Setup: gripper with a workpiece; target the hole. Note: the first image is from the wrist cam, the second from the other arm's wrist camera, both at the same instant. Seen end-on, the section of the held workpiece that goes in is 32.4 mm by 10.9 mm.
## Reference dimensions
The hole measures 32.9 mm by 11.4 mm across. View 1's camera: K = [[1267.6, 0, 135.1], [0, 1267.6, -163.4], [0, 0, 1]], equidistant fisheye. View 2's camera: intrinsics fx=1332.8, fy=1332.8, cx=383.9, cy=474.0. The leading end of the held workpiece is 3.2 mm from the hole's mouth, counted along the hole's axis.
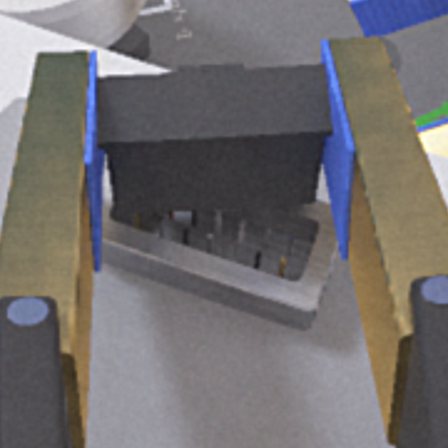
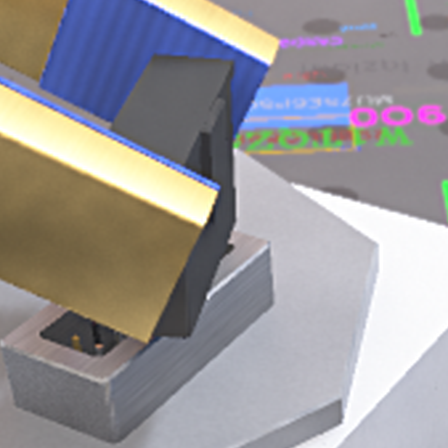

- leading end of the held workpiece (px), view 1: (213, 180)
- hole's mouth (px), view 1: (214, 221)
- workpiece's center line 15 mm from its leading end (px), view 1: (213, 135)
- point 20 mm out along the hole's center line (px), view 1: (216, 169)
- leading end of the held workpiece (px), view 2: (178, 272)
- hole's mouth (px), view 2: (141, 288)
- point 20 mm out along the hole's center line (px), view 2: (121, 163)
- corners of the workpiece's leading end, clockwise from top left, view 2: (167, 212), (238, 219), (190, 340), (110, 333)
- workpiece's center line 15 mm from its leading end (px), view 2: (170, 177)
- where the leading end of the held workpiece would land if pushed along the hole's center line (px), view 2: (180, 291)
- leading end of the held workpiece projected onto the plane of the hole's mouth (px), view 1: (213, 188)
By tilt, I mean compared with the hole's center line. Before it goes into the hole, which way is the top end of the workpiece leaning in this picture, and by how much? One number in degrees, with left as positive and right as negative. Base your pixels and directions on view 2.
-3°
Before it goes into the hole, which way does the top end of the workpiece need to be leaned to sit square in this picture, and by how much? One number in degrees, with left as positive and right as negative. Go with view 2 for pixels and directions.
3°
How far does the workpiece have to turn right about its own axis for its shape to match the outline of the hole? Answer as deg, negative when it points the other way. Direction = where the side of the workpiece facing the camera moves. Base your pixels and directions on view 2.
-23
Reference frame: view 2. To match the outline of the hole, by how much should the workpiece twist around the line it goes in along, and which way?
Clockwise, 23°.
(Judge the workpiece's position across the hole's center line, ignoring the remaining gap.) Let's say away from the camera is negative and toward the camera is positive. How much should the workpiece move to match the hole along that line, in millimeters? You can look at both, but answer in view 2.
-2.0 mm
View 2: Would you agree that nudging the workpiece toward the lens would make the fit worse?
Yes
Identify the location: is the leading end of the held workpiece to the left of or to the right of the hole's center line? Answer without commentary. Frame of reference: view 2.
right
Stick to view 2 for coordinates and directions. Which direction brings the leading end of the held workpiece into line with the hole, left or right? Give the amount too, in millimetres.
5.5 mm left
